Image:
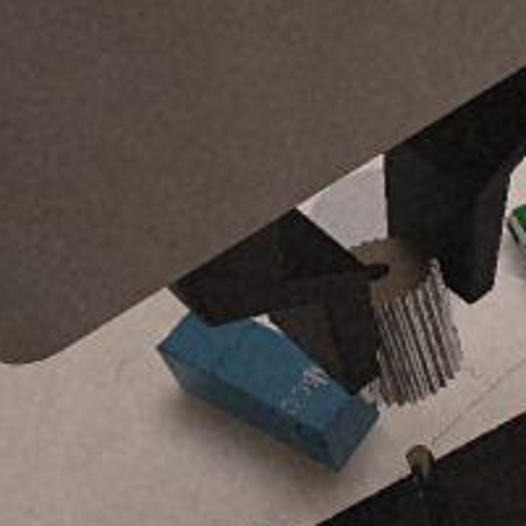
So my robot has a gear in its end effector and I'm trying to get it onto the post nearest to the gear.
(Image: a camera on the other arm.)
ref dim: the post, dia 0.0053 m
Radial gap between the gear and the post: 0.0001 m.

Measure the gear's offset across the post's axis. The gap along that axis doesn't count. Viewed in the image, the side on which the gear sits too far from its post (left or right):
Right

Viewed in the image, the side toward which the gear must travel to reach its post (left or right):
Left

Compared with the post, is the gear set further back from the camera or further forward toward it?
Further forward

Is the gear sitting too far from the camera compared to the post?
No
